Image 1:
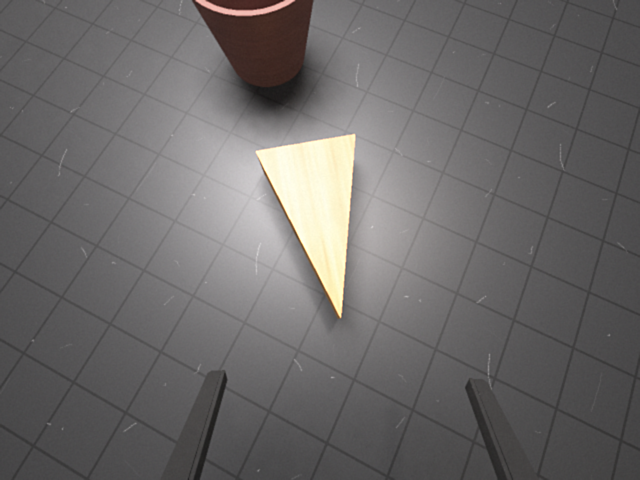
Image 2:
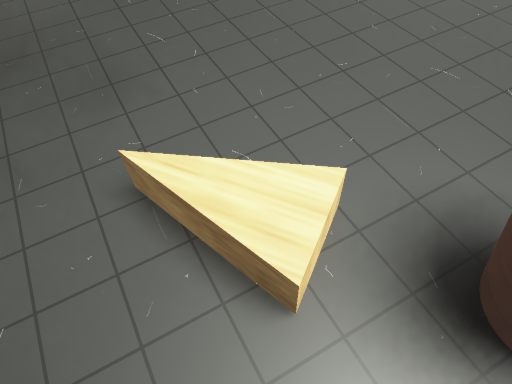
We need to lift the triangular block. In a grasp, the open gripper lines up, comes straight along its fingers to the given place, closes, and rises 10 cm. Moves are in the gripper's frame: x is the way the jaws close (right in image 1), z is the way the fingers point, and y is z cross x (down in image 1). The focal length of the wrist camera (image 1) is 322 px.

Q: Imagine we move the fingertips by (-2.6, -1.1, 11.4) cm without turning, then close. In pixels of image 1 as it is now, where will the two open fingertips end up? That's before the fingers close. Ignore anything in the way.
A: (230, 202) and (370, 206)

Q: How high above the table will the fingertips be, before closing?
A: 2.0 cm

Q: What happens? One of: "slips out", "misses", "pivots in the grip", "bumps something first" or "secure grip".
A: secure grip

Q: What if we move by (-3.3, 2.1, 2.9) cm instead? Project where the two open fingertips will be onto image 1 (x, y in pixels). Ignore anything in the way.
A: (181, 343) and (366, 349)

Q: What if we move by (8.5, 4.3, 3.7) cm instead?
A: (409, 362) and (577, 367)
